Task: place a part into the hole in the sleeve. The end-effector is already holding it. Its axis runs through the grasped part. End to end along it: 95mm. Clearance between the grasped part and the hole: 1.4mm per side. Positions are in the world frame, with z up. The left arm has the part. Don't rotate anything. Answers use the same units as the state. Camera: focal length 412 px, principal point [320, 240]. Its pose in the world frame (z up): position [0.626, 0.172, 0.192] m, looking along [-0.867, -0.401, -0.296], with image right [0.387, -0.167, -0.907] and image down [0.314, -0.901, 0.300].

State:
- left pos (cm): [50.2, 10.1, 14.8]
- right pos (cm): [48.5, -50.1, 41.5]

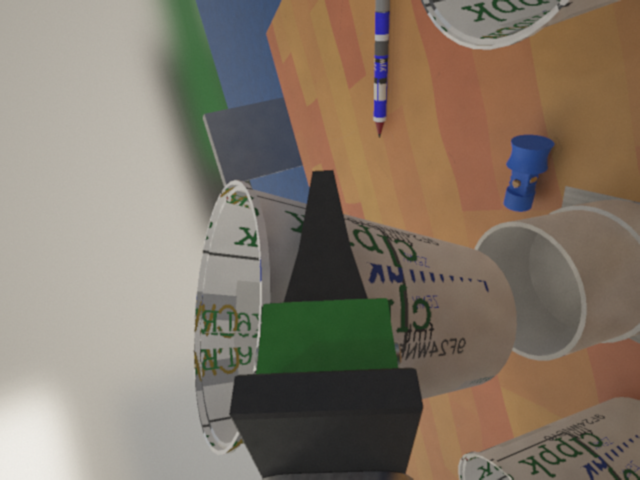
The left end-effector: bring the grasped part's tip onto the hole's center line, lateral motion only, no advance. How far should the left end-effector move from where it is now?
[-0.4, 0.1, 0.0]
